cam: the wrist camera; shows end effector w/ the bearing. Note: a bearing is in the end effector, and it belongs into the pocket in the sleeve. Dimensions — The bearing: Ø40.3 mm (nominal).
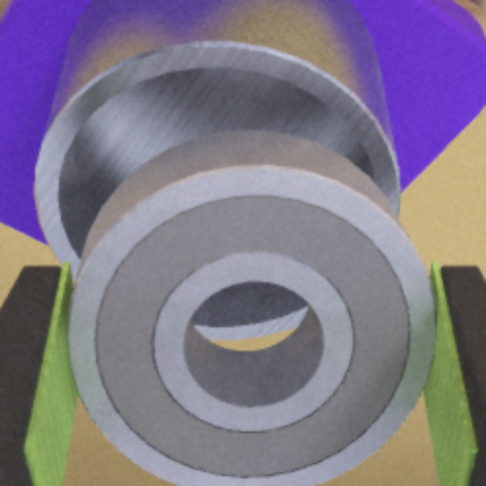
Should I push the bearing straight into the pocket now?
No. Swing the bearing's tail end 3° left and 17° farther from the camera, pivoting on its leading end. Move the bearing 4 mm left and 3 mm closer to the camera. Then guide it straight in.
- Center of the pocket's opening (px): (218, 211)
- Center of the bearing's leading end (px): (247, 294)
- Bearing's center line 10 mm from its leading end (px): (251, 331)
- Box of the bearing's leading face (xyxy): [79, 130, 412, 436]
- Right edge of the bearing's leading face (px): (411, 294)
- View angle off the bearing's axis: 24°
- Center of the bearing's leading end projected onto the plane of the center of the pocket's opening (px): (247, 229)
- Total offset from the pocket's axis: 5 mm
